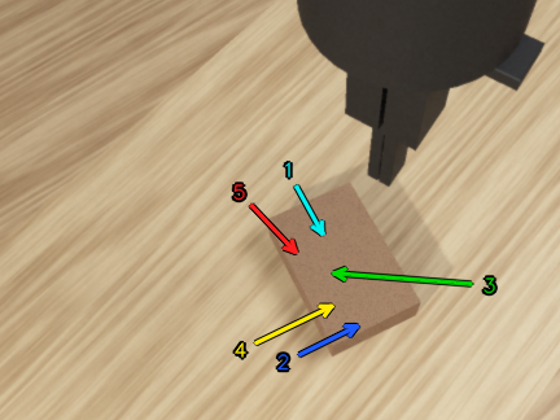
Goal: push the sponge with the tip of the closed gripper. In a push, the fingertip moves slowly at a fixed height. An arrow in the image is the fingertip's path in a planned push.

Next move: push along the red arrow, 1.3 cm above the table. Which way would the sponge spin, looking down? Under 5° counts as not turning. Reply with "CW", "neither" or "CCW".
CCW
